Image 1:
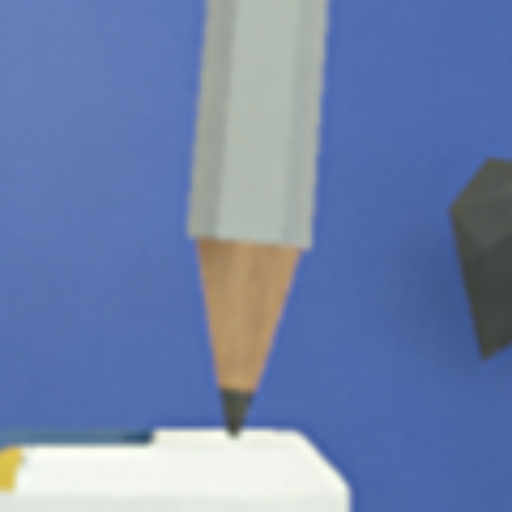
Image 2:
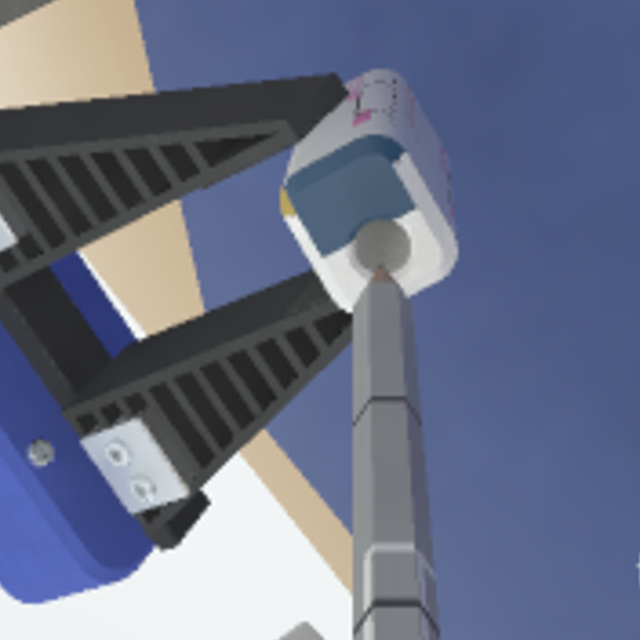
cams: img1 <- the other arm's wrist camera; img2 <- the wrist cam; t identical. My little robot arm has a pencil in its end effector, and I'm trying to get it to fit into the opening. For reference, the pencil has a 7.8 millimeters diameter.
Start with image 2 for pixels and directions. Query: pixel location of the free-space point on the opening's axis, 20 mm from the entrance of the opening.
[379, 302]
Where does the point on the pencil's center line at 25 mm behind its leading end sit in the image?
[384, 354]
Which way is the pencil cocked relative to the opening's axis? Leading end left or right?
Left
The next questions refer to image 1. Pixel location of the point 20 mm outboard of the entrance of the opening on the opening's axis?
[196, 115]
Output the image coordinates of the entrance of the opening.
[199, 438]
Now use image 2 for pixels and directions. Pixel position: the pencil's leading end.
[381, 266]
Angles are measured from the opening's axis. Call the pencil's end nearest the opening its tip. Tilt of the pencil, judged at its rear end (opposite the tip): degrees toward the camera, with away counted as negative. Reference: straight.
-5°
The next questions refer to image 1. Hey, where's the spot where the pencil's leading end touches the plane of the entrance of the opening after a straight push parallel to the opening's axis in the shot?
[233, 441]
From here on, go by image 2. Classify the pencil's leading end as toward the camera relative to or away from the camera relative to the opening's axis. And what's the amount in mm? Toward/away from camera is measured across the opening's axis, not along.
2.5 mm away
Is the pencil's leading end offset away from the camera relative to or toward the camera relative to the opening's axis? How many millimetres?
2.5 mm away
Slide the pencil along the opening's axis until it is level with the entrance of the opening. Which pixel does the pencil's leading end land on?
[381, 266]
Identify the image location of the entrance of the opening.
[382, 249]
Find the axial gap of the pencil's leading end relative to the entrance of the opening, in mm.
0.2
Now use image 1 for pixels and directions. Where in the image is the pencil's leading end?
[233, 437]
